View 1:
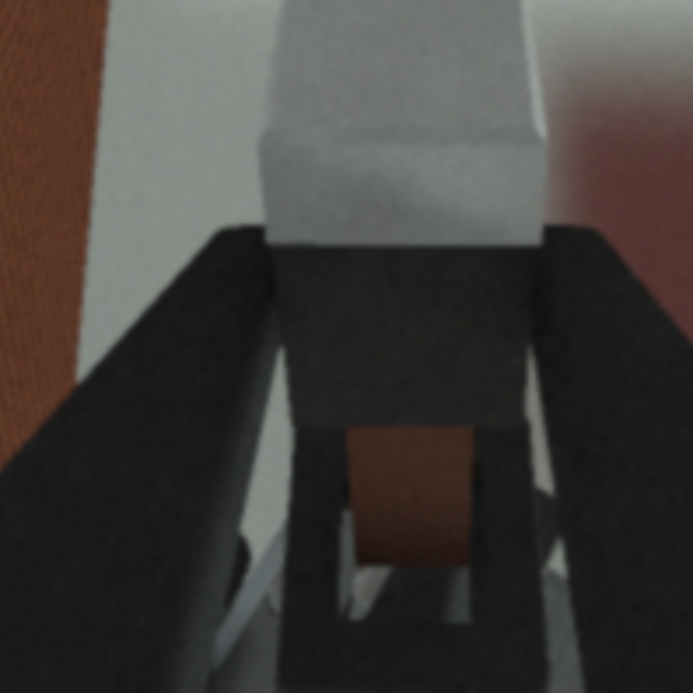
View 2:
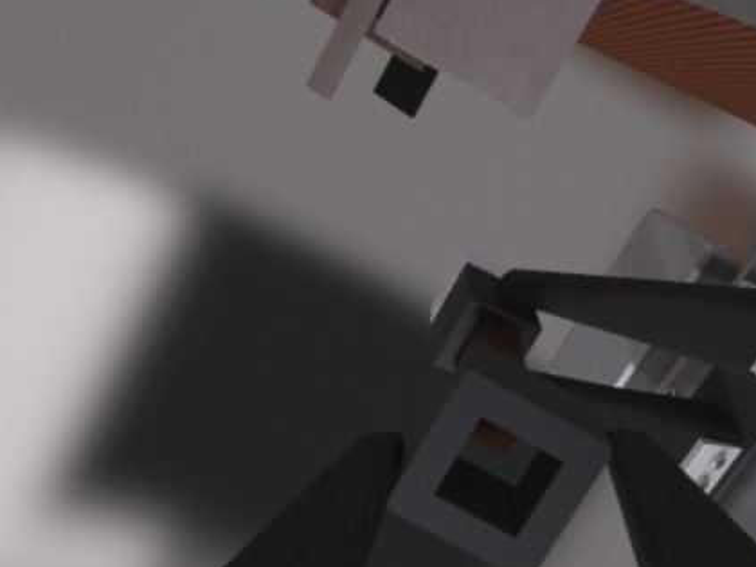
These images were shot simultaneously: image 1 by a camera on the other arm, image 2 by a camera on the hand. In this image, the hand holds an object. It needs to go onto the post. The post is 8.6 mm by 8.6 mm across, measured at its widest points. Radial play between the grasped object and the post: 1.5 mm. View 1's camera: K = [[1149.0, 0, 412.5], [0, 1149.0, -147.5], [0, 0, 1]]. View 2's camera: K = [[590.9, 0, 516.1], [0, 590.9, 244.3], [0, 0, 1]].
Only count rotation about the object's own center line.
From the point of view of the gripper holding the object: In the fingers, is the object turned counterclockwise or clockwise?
Clockwise

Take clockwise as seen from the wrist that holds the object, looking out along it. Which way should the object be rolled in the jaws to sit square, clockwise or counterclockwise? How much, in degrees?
Counterclockwise, 31°
